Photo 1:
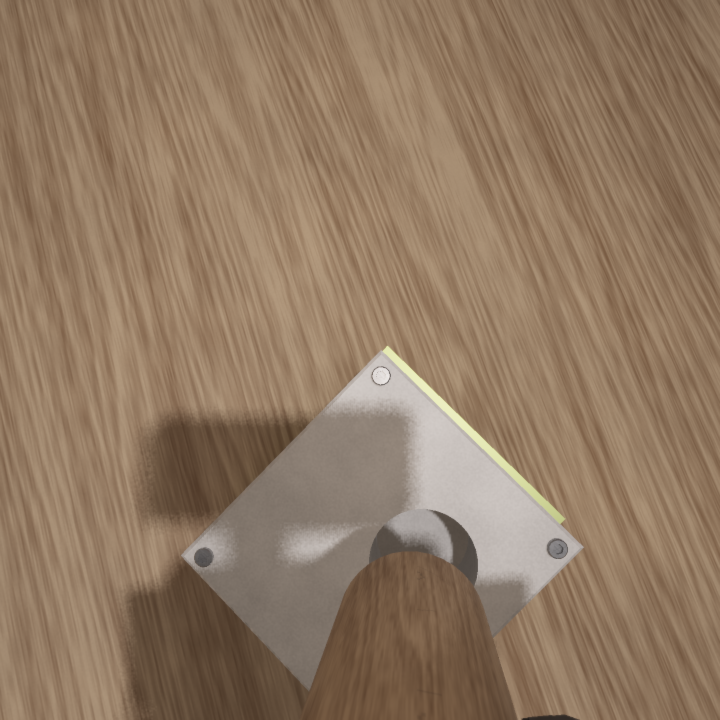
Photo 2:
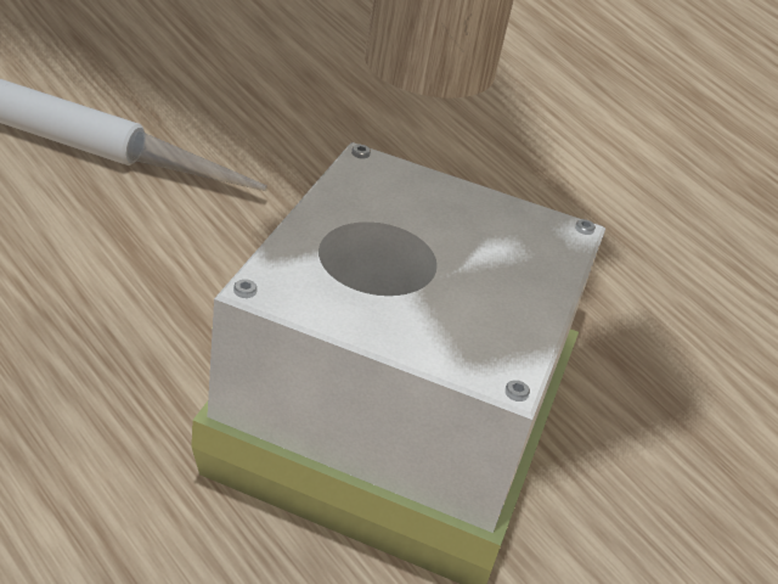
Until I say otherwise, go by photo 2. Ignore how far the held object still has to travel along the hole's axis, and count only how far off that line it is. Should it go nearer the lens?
No
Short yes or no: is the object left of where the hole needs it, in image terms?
No
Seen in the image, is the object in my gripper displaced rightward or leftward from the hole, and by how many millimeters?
Rightward, 3.7 mm
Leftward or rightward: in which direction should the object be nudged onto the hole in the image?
Leftward
